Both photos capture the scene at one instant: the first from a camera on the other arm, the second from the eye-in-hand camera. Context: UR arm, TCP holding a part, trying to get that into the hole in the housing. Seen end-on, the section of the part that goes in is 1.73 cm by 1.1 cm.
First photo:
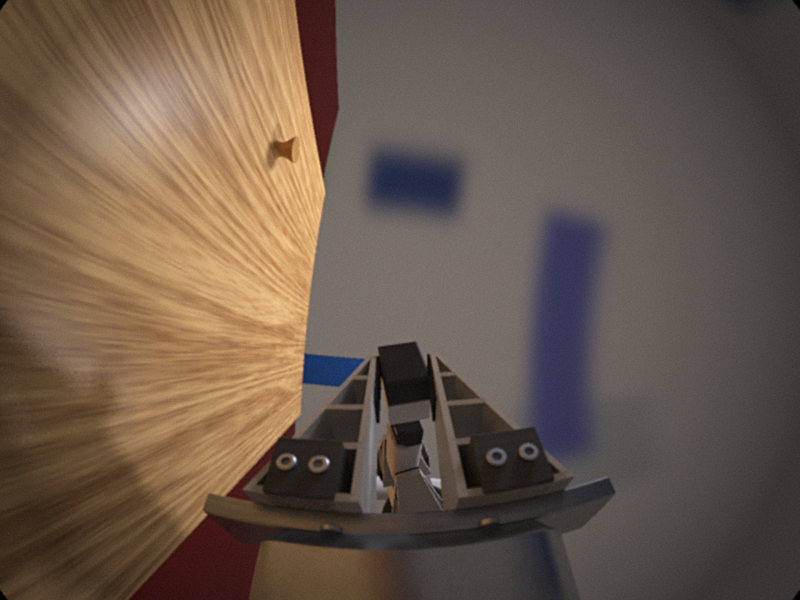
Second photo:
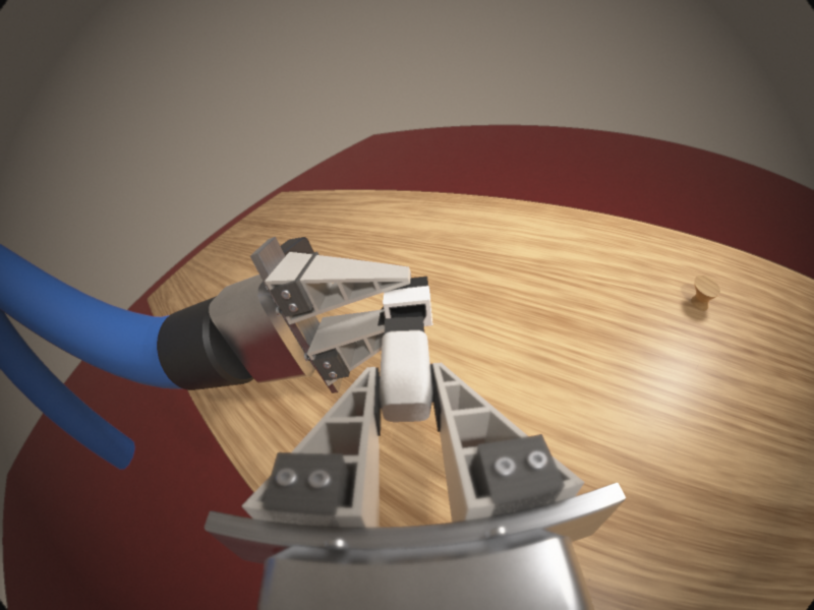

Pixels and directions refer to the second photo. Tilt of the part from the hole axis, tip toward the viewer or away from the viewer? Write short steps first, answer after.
If it were straight, the part would be seen about 37° from end-on
It's seen about 41° from end-on
Its tail end leans 41 - 37 = 4° away from the viewer, so its tip points toward the viewer
Answer: toward
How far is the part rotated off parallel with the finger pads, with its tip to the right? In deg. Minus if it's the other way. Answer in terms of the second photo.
2
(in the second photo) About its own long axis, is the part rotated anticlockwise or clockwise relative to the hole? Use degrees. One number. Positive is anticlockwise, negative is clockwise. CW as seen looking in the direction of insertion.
-5
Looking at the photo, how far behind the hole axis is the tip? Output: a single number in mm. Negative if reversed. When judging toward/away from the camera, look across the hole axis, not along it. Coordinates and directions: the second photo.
0.0
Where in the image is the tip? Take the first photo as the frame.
(405,418)
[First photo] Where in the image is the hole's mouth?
(404,402)
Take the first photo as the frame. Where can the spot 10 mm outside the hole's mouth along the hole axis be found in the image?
(404,416)
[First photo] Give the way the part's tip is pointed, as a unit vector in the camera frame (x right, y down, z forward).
[0.04, -0.87, -0.49]
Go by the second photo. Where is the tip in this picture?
(404,326)
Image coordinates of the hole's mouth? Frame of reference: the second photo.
(408,315)
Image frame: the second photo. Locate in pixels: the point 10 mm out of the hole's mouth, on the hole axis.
(408,327)
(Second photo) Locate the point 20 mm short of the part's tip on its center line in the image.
(405,357)
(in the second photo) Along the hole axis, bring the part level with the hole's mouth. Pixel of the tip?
(404,315)
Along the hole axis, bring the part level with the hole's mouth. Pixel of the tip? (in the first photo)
(405,405)
